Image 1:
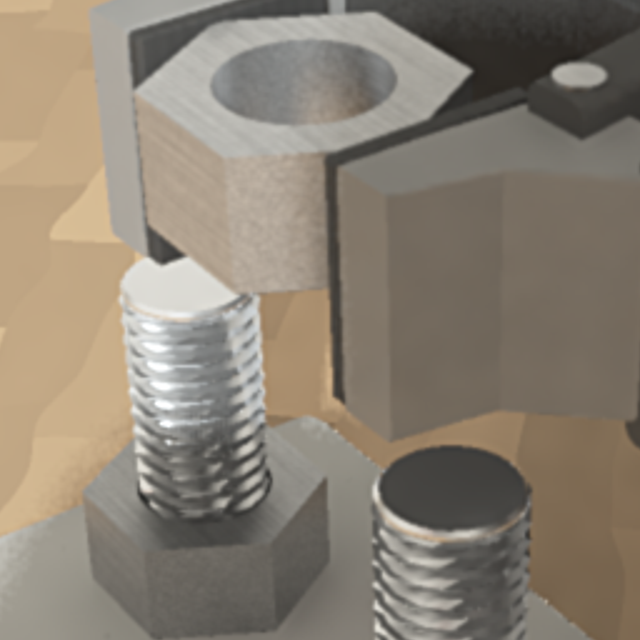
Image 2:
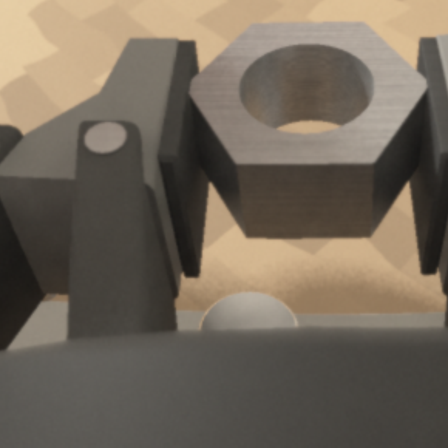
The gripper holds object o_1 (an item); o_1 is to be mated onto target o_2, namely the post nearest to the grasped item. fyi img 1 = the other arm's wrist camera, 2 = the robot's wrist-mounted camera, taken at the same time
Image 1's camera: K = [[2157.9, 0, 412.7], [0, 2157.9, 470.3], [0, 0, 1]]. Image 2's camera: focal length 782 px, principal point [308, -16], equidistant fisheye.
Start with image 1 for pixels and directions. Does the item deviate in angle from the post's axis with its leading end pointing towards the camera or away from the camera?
Away

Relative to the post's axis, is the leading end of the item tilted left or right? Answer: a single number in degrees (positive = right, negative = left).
0.4

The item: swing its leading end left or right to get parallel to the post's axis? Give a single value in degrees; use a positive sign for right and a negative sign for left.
-0.4

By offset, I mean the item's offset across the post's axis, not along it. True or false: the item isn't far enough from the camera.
False
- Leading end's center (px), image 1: [310, 216]
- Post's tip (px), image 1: [451, 487]
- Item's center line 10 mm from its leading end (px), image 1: [305, 117]
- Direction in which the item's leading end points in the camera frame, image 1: [0.02, 0.80, 0.61]
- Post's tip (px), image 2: [248, 331]
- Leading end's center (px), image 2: [309, 163]
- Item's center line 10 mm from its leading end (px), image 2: [307, 107]
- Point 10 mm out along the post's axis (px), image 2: [243, 297]
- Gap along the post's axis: 29.0 mm
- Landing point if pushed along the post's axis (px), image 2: [311, 284]
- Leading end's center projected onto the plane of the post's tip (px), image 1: [321, 474]
